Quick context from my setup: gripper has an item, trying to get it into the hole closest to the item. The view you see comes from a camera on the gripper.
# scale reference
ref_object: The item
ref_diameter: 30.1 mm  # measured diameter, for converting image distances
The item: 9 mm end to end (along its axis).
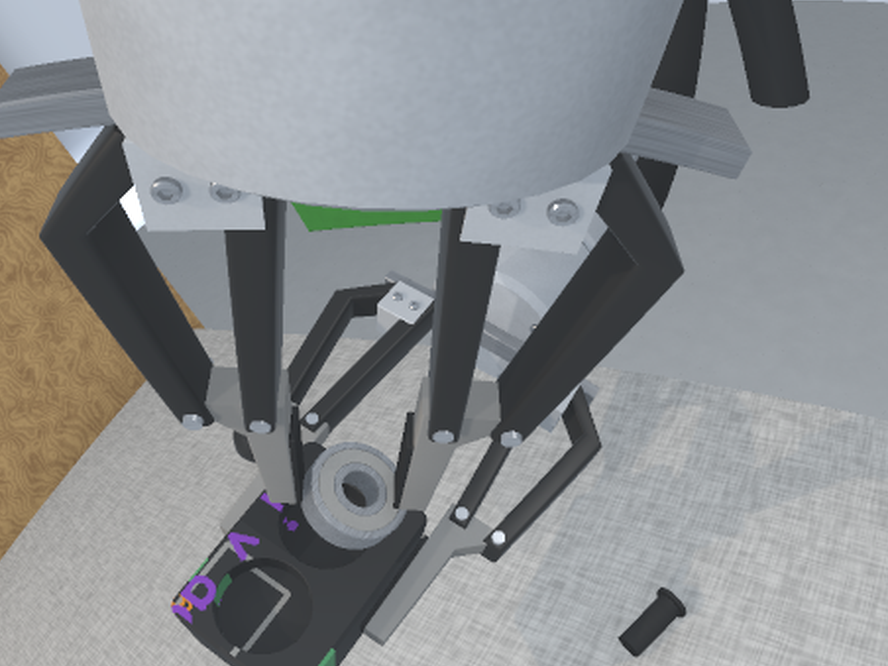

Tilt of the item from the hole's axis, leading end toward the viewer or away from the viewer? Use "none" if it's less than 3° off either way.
none

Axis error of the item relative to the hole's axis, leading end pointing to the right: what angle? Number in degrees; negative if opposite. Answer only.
-20.9

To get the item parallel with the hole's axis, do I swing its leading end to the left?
No
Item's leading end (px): [348, 501]
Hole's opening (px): [327, 522]
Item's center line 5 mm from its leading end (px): [355, 494]
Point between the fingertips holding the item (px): [348, 490]
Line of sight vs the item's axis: 32.4°
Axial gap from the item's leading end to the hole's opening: 16.3 mm
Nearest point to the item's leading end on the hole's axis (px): [326, 501]
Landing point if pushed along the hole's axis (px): [347, 522]
